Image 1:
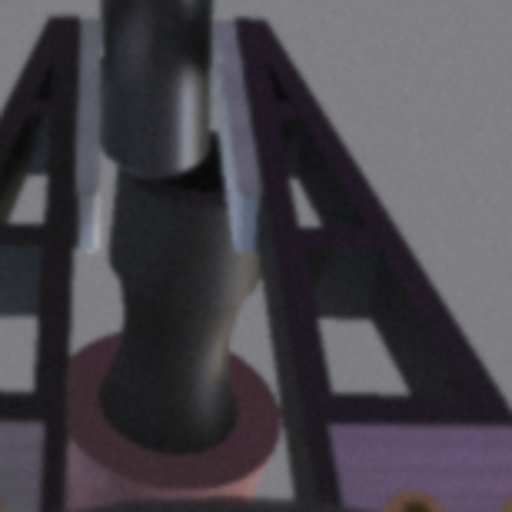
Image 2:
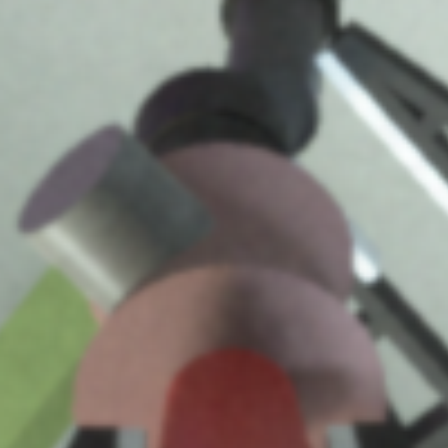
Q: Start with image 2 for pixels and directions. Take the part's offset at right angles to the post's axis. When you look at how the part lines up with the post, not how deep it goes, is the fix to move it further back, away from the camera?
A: No

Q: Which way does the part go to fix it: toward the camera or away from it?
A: Toward the camera, 1 mm.

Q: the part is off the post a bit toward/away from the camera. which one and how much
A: away, 1 mm

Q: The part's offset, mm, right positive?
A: -7 mm

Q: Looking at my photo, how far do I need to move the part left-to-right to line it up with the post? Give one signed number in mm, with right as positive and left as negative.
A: +7 mm

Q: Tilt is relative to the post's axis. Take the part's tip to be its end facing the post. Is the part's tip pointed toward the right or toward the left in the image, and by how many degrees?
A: Toward the left, 7°

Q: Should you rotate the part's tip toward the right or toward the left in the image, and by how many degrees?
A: Toward the right, 7°

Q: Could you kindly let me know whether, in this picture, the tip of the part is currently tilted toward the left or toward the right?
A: The tip is tilted toward the left.
